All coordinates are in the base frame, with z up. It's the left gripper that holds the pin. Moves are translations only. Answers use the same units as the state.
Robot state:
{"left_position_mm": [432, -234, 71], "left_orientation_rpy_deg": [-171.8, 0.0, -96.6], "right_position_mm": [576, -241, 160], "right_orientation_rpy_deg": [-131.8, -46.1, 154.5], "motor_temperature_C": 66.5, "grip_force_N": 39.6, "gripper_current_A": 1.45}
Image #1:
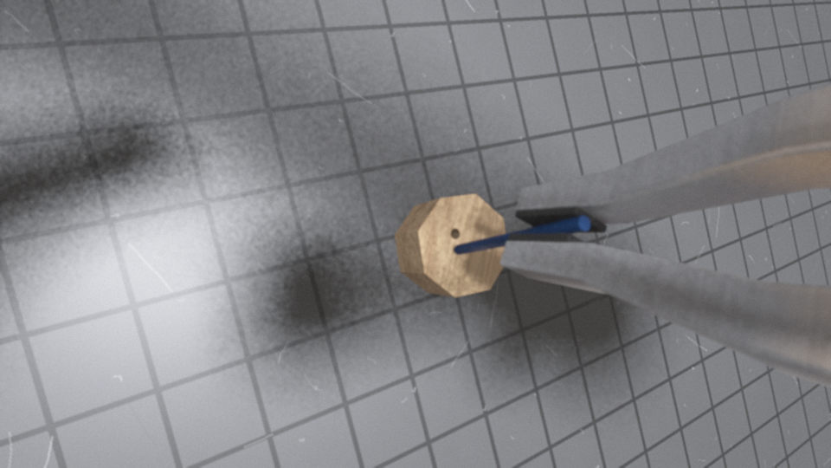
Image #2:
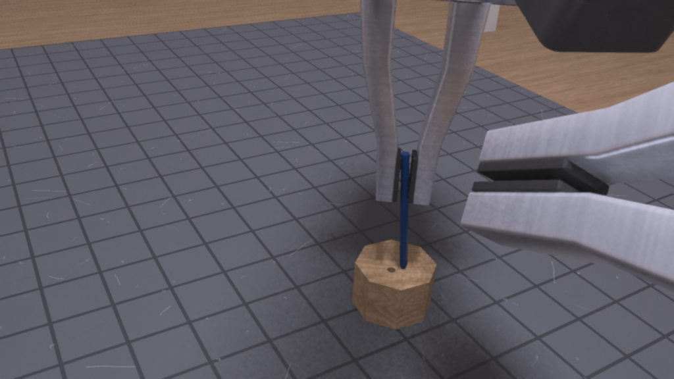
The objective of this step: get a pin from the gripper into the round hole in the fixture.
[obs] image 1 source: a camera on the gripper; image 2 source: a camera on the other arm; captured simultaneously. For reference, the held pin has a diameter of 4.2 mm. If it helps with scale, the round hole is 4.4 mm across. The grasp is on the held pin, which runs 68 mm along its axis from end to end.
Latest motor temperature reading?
66.5 C
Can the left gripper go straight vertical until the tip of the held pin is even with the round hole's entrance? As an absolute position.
[432, -234, 71]
